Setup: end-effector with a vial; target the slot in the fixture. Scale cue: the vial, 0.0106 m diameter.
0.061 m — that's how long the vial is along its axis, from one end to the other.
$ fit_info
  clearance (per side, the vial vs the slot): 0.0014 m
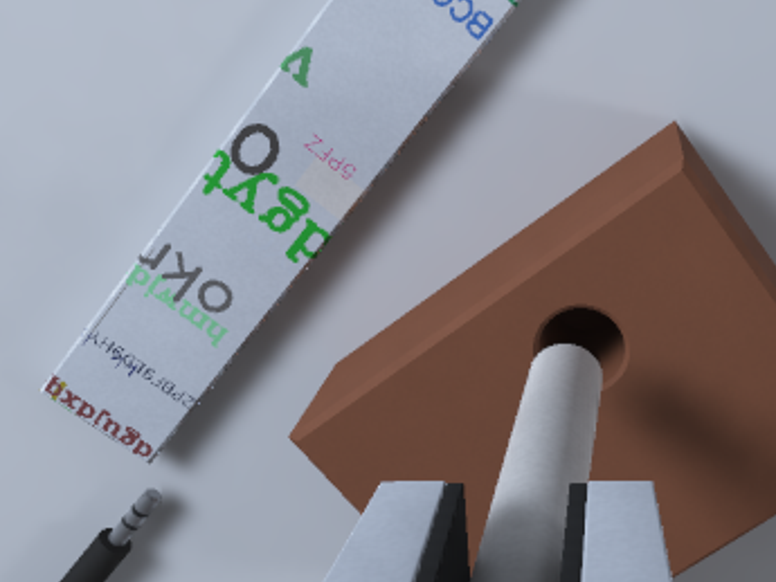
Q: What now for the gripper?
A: Swing the vial's tail end 3° nearer to the camera, pivoting on its tip. Move the vial 1.8 mm to the right. Then push it straight in.

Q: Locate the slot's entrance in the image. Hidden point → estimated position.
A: (581, 350)

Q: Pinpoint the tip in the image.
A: (566, 374)

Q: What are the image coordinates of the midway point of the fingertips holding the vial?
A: (521, 577)

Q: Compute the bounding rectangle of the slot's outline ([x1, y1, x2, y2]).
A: [538, 309, 625, 390]

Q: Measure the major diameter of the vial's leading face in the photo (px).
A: 66

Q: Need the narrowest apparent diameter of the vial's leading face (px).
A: 58

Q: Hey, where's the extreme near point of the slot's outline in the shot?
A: (586, 309)

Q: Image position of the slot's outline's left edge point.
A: (538, 345)

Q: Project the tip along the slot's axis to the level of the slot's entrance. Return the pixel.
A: (570, 347)

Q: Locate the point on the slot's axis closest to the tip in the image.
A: (578, 377)

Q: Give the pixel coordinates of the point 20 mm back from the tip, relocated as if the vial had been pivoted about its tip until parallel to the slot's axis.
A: (558, 433)
